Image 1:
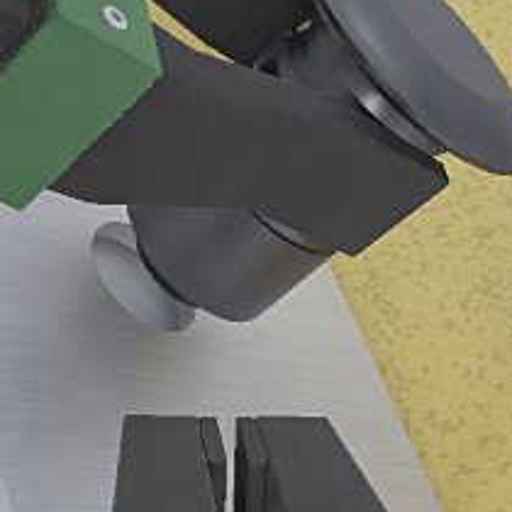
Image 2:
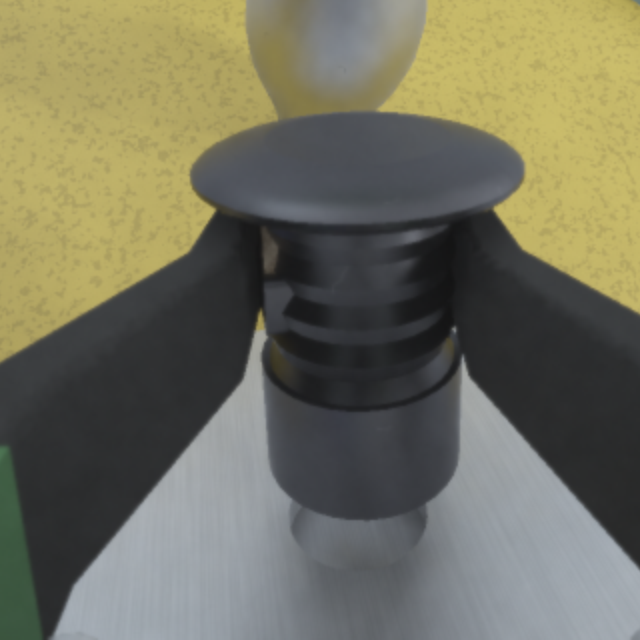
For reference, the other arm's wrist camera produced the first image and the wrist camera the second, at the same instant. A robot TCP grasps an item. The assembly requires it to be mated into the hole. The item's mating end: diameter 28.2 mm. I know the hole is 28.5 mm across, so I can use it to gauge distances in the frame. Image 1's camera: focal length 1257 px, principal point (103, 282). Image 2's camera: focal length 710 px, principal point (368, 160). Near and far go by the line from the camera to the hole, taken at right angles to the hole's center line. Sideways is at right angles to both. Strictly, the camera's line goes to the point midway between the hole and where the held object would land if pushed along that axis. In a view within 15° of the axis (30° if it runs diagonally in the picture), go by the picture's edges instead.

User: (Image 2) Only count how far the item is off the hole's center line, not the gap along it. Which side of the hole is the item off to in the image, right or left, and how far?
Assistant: Right, 1.4 mm

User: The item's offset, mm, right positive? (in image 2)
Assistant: 1.4 mm

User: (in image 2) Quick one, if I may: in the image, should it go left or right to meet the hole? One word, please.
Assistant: left

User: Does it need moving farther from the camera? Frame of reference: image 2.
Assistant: No.

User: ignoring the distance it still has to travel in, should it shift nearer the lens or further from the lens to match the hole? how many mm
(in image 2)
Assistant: nearer the lens, 2.5 mm
